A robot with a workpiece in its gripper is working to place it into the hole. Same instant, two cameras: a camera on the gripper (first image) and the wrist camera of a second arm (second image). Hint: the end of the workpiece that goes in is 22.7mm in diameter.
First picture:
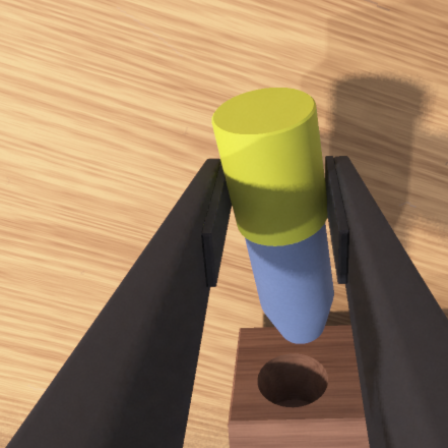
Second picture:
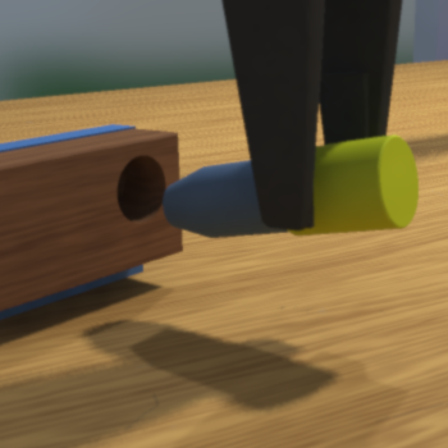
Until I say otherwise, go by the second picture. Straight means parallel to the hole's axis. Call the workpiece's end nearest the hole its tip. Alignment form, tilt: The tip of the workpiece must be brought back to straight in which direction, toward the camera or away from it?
The tip must be brought back 4° away from the camera.
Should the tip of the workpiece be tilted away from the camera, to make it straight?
Yes
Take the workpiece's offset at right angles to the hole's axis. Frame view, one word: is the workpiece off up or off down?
down
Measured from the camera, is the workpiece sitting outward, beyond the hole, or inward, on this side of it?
Inward
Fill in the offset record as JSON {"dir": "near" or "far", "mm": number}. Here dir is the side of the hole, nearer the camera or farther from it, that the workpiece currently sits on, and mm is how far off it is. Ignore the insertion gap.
{"dir": "near", "mm": 2.5}
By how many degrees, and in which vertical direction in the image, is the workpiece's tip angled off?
12° down
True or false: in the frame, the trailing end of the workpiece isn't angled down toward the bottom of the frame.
True
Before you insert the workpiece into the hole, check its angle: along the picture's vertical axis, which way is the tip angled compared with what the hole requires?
Down
